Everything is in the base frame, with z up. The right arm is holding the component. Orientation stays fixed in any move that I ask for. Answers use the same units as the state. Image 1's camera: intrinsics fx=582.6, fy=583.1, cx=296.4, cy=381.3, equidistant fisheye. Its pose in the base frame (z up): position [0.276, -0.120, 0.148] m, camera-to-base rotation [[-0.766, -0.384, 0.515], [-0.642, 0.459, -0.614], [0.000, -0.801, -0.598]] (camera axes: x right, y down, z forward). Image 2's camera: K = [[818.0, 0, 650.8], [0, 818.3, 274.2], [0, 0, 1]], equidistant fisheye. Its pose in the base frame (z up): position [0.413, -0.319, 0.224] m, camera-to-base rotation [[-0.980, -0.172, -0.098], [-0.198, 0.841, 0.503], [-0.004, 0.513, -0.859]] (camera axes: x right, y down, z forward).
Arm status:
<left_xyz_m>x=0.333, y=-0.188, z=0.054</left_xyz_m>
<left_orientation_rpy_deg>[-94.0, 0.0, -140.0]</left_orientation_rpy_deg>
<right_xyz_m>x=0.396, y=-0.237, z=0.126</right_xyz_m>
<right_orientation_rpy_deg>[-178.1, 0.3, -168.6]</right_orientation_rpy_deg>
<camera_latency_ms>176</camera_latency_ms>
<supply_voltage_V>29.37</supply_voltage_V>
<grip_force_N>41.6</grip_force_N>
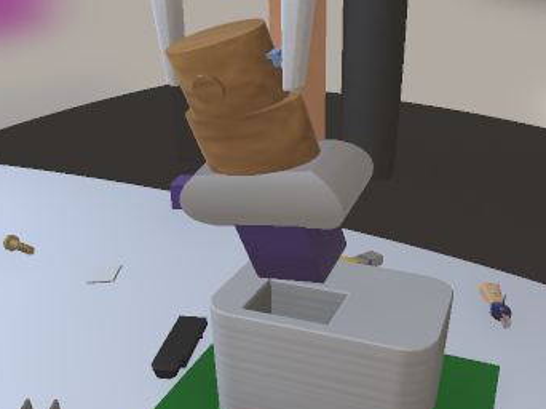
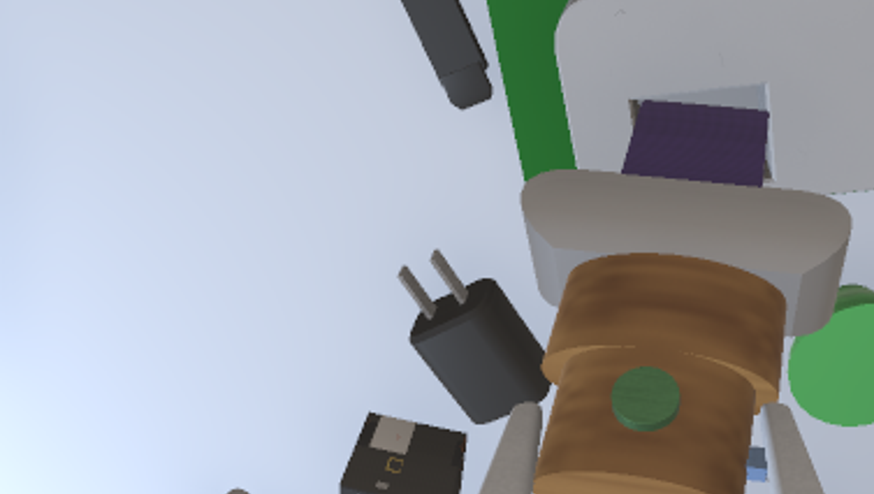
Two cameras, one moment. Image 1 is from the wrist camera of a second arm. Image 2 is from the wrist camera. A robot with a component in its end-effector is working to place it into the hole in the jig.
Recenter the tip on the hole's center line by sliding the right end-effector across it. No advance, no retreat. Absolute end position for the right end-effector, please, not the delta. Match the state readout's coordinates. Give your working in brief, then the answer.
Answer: Now at x=0.396, y=-0.237, z=0.126
Move by x=-0.002, y=0.005, z=0.000
x: 0.396 - 0.002 = 0.394
y: -0.237 + 0.005 = -0.232
z: 0.126 + 0.000 = 0.126
So: x=0.394, y=-0.232, z=0.126

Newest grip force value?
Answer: 41.6 N
